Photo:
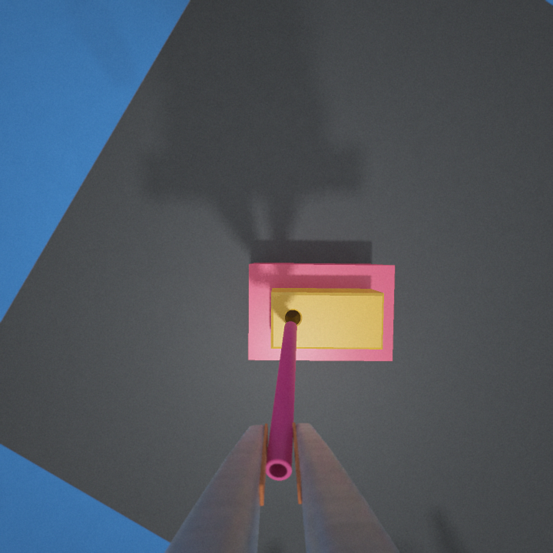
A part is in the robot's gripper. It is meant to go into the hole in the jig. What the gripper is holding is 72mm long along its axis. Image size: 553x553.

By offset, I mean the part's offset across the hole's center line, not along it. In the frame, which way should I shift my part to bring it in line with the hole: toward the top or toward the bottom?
top
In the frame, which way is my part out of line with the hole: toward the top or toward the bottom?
bottom
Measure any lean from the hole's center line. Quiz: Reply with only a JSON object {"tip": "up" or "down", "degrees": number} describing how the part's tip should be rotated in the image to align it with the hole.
{"tip": "down", "degrees": 13}
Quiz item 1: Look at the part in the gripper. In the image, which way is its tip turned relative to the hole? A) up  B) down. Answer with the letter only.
A
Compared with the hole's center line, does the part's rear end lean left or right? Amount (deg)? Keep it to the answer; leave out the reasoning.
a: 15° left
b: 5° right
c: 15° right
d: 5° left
d
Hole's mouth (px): [292, 318]
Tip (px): [290, 327]
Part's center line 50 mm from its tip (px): [284, 401]
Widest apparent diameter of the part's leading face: 13 px
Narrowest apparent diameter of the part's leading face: 12 px
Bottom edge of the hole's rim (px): [292, 326]
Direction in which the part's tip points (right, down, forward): [0.07, -0.26, 0.96]
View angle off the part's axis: 27°
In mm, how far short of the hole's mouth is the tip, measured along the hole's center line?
Hard to tell when looking along the axis: probably 0 to 10 mm. A look from the side would help.
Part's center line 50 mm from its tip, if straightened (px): [297, 368]
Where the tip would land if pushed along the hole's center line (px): [290, 323]
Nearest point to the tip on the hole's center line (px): [293, 321]
